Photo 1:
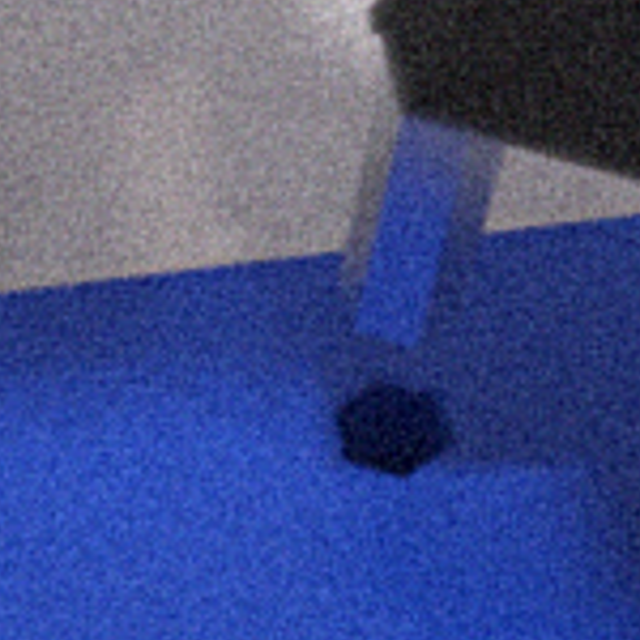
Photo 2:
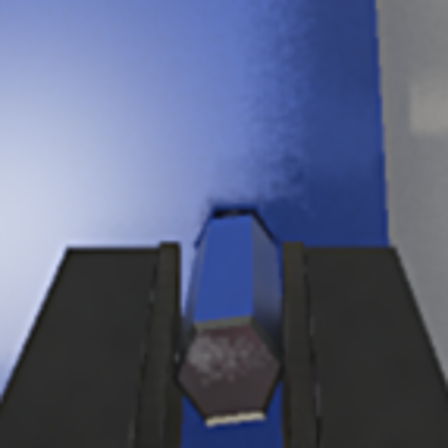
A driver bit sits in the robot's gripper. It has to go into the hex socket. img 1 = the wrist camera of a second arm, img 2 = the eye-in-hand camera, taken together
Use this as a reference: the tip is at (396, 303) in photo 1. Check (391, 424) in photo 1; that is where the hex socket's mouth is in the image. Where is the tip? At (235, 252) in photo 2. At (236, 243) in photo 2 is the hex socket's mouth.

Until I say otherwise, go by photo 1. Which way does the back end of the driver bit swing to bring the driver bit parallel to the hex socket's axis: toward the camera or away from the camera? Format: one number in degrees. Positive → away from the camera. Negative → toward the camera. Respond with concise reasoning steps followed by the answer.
Tip at (396, 303)
10 mm back along its center line: (424, 191)
If it were straight, that would be at (401, 193)
The difference has a component of 3.8 px away from the camera
At about 12.64 px/mm, that's 3.8 / 12.64 = 0.3 mm
Its back end leans asin(0.3 / 10) = 2° that way, so its tip points toward the camera
Answer: -2
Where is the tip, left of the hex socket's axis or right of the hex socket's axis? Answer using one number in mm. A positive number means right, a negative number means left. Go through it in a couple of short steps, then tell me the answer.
Tip at (396, 303), hex socket at (391, 424)
Gap along the axis ≈ 12.5 mm
Pushed straight in, it lands at (391, 424)
Its miss has a component of 0.1 px right
Scale that way ≈ 15.1 px/mm
Offset = 0.1 / 15.1 = 0.0 mm
Answer: 0.0
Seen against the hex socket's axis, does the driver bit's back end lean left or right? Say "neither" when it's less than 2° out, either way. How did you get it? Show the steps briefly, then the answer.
Tip at (396, 303)
10 mm back along its center line: (424, 191)
If it were straight, that would be at (401, 193)
The difference has a component of 22.2 px right
At about 17.3 px/mm, that's 22.2 / 17.3 = 1.3 mm
Its back end leans asin(1.3 / 10) = 7° that way, so its tip points left
Answer: Right
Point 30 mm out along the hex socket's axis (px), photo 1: (405, 100)
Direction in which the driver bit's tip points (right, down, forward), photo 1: [-0.11, 0.75, 0.66]
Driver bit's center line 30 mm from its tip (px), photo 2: (230, 342)
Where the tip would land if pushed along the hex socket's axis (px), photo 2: (236, 243)
